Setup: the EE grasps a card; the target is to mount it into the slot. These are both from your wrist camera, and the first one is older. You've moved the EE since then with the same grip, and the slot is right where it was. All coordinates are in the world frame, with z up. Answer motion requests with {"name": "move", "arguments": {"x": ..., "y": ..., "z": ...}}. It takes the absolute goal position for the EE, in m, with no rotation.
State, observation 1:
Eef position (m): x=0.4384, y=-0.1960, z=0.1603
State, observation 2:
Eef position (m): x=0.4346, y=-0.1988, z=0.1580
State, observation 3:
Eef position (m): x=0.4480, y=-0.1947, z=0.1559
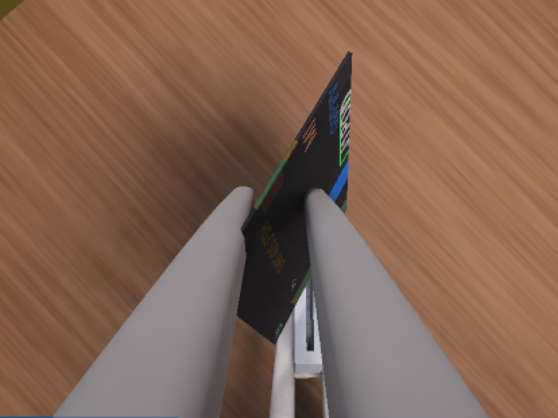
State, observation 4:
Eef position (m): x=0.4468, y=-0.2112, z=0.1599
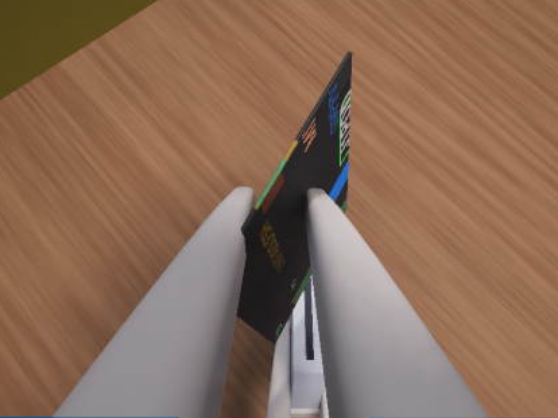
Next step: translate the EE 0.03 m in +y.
{"name": "move", "arguments": {"x": 0.4468, "y": -0.1812, "z": 0.1599}}
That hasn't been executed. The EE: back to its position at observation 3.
{"name": "move", "arguments": {"x": 0.4480, "y": -0.1947, "z": 0.1559}}
